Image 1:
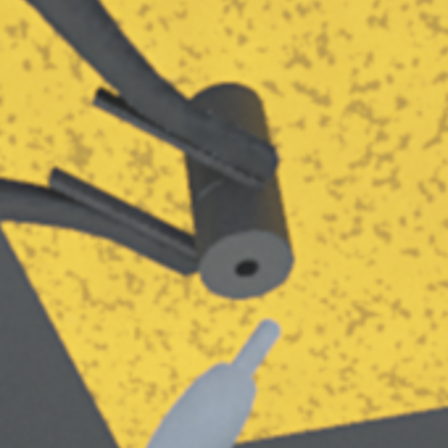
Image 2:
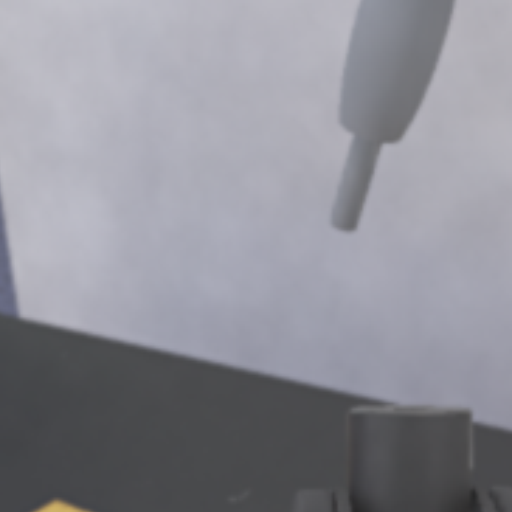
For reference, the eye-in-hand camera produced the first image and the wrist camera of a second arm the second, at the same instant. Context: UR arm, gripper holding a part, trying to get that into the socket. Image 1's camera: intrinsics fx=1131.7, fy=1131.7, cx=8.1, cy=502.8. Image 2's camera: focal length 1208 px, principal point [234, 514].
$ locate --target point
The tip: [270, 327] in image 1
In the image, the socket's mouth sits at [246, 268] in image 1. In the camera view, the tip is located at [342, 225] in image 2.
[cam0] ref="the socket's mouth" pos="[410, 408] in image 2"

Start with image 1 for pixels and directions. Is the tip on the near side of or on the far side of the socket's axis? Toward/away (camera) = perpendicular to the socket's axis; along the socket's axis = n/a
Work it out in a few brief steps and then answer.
Image 1: tip at [270, 327], socket at [246, 268]
Image 2: tip at [342, 225], socket at [410, 408]
Let g be the gap along the axis, d the offset away from image 1's camera, and s the offset to the right in image 1
s ≈ 2.2 mm
In image 1 it looks 9.9 mm out along the axis: 0.71 g + 0.7 d - 0.01 s = 9.9
In image 2 it looks 23.8 mm out along the axis: 1.0 g + 0.04 d + 0.04 s = 23.8
Solving: g = 24.1 mm, d = -10.3 mm
Answer: Near side

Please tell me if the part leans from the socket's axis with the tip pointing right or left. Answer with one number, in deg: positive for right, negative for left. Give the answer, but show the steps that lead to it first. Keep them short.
Tip at [270, 327]
20 mm back along its center line: [211, 412]
If it were straight, that would be at [288, 427]
The difference has a component of 72.9 px left
At about 6.83 px/mm, that's 72.9 / 6.83 = 10.7 mm
Its back end leans asin(10.7 / 20) = 32° that way, so its tip points right
Answer: 32
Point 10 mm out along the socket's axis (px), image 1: [253, 309]
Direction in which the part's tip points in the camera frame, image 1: [0.55, -0.71, 0.44]
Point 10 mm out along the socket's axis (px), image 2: [411, 334]
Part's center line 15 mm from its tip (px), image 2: [375, 114]
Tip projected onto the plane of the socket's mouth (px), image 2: [341, 411]
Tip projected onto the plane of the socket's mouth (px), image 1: [252, 222]
